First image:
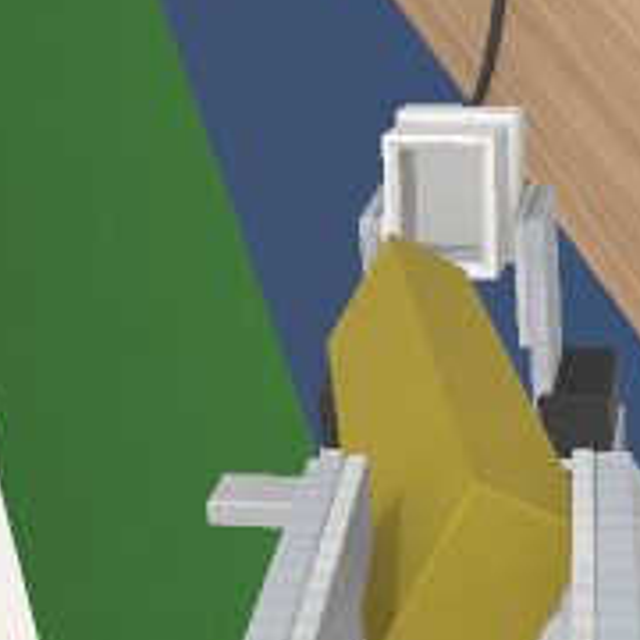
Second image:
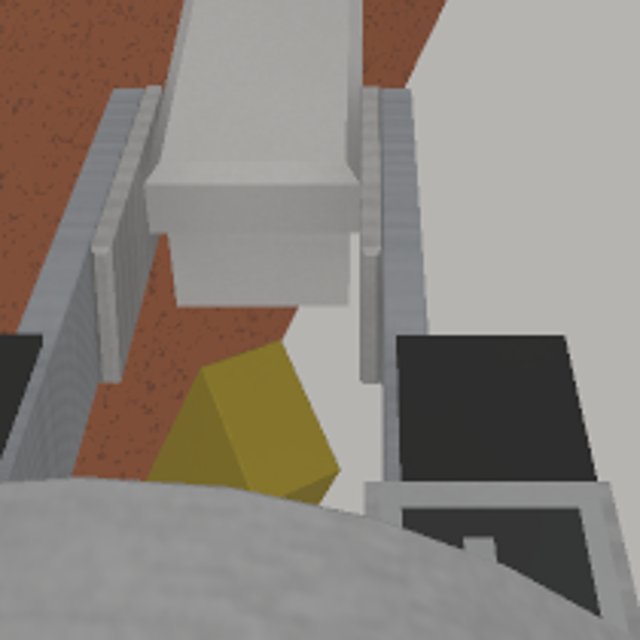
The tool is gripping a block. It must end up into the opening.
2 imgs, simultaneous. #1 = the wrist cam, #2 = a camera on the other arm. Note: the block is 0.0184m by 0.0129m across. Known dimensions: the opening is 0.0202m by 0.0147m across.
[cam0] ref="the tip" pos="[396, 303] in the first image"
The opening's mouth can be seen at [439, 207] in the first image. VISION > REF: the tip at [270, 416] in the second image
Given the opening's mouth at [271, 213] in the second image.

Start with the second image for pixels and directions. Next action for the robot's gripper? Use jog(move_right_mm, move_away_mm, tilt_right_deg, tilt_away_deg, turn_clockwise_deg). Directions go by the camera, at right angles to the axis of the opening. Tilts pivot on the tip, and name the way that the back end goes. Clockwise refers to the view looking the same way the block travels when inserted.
jog(1.9, 6.3, 21, -2, -31)
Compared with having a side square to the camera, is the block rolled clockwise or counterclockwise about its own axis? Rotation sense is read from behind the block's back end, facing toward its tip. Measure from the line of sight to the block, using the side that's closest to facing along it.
counterclockwise
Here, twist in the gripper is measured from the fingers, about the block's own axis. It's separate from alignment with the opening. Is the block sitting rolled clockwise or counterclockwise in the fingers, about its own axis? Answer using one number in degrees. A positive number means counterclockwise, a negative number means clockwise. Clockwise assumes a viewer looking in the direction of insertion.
-31.6
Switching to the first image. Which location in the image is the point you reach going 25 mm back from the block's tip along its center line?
[416, 368]
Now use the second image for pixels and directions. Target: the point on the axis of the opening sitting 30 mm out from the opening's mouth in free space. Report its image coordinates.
[280, 359]
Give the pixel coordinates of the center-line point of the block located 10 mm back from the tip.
[247, 458]
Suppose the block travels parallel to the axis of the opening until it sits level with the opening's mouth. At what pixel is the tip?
[259, 260]
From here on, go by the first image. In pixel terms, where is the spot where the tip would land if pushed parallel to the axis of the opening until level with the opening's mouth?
[445, 244]
